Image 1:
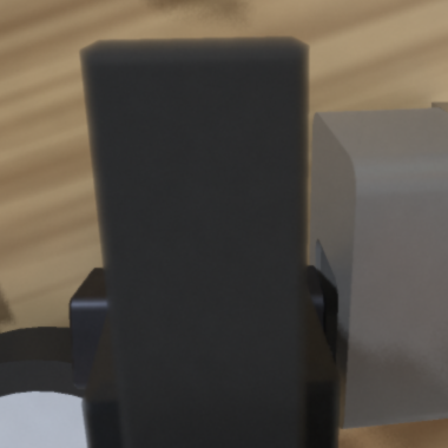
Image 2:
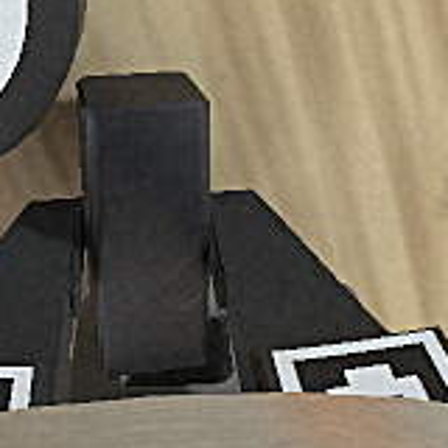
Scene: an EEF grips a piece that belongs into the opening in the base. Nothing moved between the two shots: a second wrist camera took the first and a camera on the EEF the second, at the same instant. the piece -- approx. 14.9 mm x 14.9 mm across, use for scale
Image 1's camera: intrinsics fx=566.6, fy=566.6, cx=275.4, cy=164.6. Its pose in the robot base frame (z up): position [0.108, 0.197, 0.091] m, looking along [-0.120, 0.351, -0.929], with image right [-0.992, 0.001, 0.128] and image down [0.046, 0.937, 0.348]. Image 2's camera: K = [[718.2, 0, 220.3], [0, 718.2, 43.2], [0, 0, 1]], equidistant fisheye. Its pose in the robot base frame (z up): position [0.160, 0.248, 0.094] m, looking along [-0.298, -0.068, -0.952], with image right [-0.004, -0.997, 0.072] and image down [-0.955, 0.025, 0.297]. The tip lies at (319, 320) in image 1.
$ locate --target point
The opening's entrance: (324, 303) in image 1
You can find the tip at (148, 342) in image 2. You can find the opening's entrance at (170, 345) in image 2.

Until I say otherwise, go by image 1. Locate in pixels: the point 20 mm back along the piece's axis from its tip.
(196, 322)
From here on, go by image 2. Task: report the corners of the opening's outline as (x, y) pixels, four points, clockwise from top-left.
(118, 313), (220, 310), (229, 379), (113, 383)
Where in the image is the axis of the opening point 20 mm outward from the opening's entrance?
(164, 230)
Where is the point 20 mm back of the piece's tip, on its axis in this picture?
(143, 220)
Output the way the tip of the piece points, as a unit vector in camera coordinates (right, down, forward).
[-0.01, 0.98, 0.22]
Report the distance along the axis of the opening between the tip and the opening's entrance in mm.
0.8 mm
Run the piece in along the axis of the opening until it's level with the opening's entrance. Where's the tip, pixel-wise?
(148, 346)
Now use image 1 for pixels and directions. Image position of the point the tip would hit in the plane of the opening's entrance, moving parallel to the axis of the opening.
(324, 320)
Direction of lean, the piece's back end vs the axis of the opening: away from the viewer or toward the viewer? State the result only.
away
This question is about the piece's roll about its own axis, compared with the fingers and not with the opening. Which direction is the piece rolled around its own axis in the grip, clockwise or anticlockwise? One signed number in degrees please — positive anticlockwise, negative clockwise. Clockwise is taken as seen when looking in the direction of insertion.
7
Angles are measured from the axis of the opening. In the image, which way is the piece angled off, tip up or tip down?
Tip down
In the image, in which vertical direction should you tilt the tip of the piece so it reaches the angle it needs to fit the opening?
Up
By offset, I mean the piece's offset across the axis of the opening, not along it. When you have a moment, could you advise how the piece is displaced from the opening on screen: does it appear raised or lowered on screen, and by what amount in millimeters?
Lowered, 2.6 mm
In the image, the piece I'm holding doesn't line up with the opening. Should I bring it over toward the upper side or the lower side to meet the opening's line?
upper
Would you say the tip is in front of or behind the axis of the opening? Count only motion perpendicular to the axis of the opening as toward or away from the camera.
behind
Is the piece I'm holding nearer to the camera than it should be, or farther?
It's farther than it should be.
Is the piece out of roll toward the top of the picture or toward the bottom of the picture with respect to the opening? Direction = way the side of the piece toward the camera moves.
up
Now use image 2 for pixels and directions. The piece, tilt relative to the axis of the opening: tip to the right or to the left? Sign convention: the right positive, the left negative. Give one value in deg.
-1
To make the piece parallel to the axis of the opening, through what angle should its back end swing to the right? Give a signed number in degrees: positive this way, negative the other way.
-1
